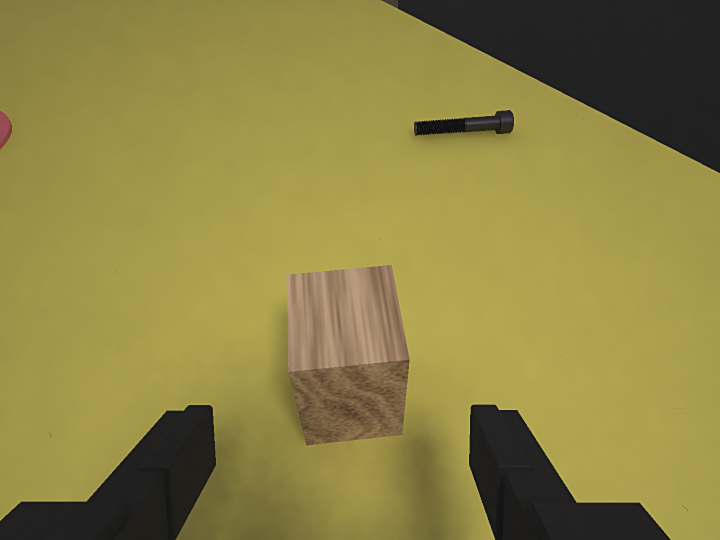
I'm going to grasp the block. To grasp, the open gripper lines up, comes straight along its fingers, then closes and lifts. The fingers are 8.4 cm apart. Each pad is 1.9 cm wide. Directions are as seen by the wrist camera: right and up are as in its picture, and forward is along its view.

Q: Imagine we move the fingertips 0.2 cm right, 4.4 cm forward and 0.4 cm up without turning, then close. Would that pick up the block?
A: No

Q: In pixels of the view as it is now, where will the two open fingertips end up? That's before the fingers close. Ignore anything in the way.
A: [247, 393] and [450, 392]

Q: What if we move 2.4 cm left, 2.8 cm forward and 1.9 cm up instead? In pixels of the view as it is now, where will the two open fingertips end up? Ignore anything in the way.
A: [172, 364] and [392, 363]

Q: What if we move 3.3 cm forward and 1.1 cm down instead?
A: [237, 436] and [451, 436]
